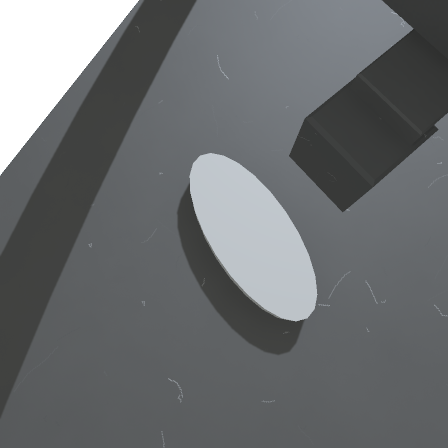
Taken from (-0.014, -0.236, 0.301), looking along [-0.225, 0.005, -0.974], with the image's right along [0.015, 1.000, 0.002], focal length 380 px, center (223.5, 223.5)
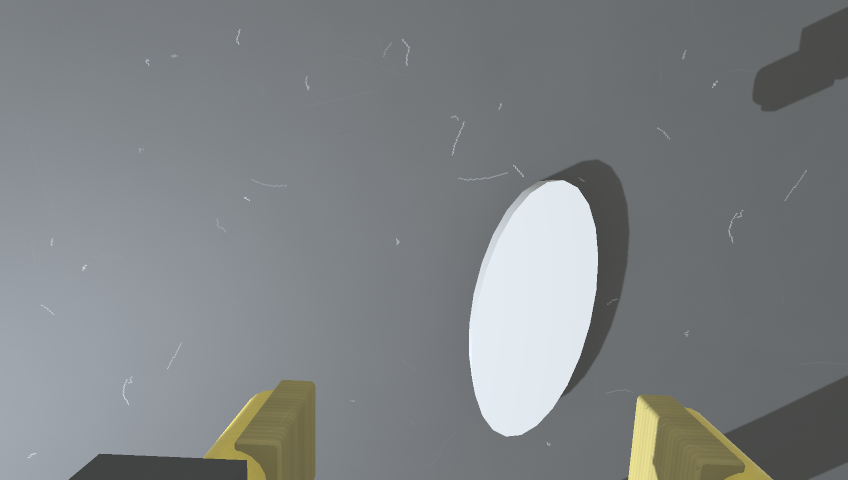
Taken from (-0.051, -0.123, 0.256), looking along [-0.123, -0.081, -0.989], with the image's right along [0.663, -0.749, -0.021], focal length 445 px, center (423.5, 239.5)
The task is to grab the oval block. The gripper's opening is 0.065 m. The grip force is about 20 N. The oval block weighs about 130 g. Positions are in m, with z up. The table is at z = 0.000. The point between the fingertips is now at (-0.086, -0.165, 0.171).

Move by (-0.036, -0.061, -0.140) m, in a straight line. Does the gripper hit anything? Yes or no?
No

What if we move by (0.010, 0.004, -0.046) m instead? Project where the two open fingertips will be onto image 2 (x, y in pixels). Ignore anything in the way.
(366, 316) and (579, 324)
